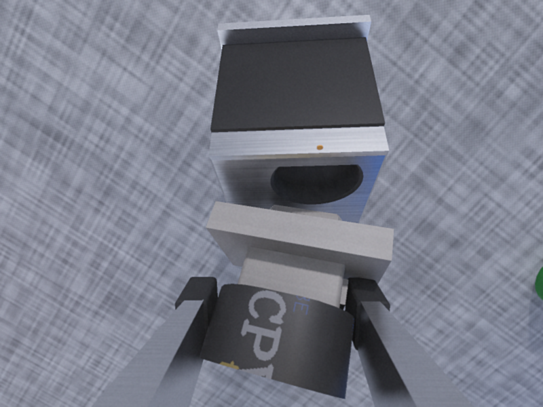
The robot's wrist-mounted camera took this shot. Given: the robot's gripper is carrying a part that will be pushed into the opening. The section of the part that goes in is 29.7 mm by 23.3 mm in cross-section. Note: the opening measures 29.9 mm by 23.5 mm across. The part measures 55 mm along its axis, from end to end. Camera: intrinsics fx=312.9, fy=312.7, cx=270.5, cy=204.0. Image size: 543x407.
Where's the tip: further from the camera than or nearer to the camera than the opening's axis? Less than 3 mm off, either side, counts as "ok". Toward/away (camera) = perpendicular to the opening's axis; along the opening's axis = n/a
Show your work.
Tip at (305, 219), opening at (316, 182)
Gap along the axis ≈ 6.2 mm
Pushed straight in, it lands at (305, 205)
Its miss has a component of 22.5 px further from the camera
Scale that way ≈ 1.39 px/mm
Offset = 22.5 / 1.39 = 16.2 mm
Answer: further
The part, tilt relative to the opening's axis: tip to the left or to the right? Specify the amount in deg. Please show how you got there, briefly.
Tip at (305, 219)
50 mm back along its center line: (275, 360)
If it were straight, that would be at (312, 365)
The difference has a component of 37.0 px to the left
At about 3.24 px/mm, that's 37.0 / 3.24 = 11.4 mm
Its back end leans asin(11.4 / 50) = 13° that way, so its tip points to the right
Answer: right, 13°
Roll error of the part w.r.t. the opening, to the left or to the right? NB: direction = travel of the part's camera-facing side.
left
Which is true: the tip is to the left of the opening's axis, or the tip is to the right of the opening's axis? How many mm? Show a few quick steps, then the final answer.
Tip at (305, 219), opening at (316, 182)
Gap along the axis ≈ 6.2 mm
Pushed straight in, it lands at (305, 205)
Its miss has a component of 12.3 px to the left
Scale that way ≈ 2.72 px/mm
Offset = 12.3 / 2.72 = 4.5 mm
Answer: left, 4.5 mm
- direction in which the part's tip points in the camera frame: [0.24, -0.86, 0.45]
